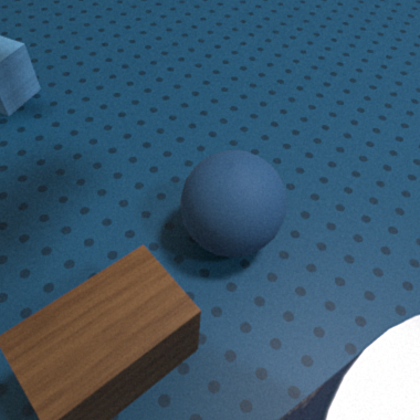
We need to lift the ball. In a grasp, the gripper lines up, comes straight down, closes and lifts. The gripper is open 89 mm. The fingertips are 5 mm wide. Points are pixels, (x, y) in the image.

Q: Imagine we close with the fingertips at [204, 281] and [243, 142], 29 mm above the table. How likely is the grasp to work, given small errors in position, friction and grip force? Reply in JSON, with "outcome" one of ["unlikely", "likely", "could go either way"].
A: {"outcome": "likely"}
